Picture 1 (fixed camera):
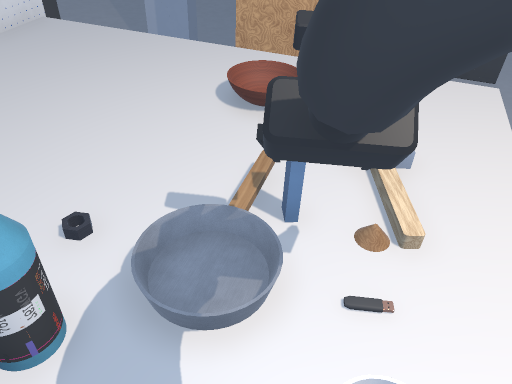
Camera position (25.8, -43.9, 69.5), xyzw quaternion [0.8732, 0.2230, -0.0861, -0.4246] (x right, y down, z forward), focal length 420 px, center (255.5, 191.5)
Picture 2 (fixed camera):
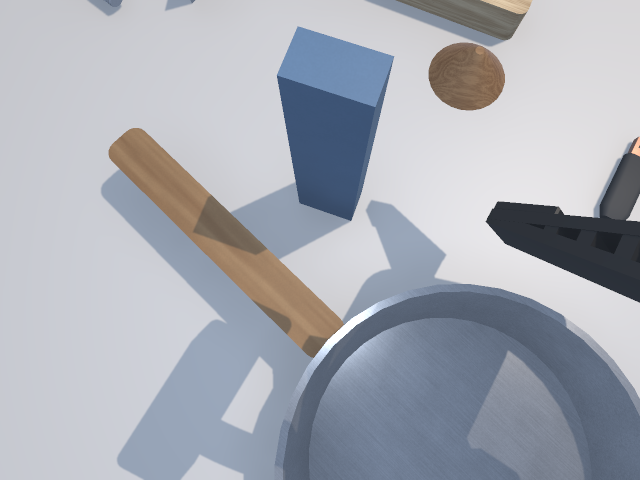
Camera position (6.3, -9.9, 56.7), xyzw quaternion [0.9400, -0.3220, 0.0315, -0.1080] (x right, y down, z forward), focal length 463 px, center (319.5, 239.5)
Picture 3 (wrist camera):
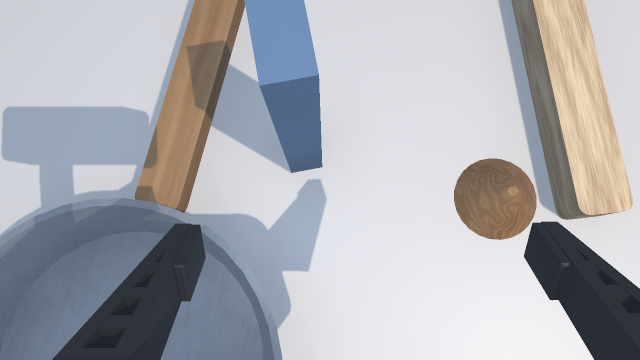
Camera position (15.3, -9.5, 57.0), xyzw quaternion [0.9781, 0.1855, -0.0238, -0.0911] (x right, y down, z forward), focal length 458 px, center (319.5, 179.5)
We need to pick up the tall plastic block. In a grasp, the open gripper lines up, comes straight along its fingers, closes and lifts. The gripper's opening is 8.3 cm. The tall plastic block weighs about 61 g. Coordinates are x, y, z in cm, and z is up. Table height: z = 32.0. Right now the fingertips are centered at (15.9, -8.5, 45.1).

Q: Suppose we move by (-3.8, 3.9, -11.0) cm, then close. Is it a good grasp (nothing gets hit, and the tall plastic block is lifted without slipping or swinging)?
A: Yes.
